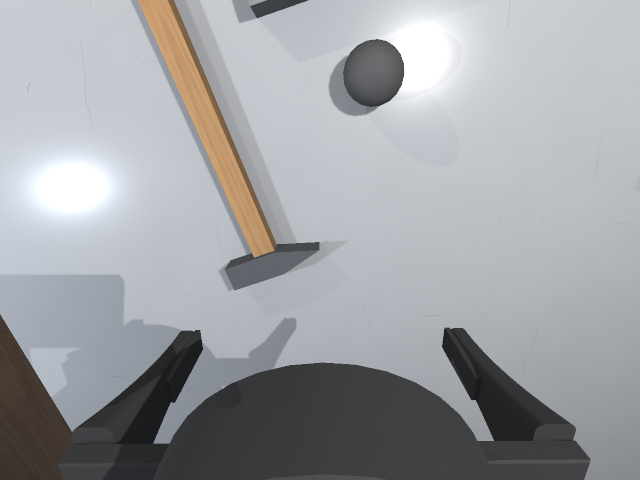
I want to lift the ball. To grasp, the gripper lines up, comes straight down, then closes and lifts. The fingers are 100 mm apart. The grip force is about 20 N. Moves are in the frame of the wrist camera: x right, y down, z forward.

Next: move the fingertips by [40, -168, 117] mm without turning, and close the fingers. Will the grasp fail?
No.

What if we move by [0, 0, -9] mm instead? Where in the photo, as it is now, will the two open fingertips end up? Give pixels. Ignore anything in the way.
[193, 346] and [451, 344]

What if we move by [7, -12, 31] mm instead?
[237, 298] and [433, 296]

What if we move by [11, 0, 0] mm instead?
[228, 339] and [469, 337]
